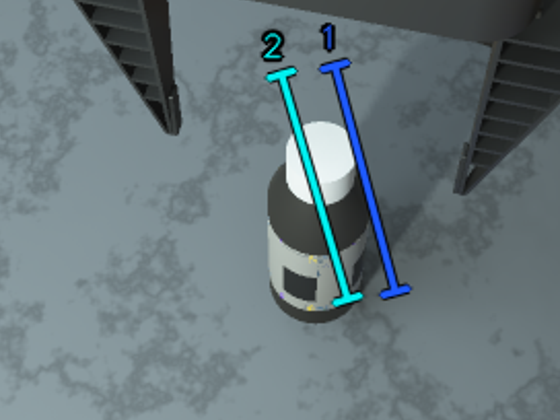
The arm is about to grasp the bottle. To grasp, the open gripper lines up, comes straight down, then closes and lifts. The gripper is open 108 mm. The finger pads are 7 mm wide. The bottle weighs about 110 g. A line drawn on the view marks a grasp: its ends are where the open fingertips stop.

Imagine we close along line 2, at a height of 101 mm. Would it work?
Yes.
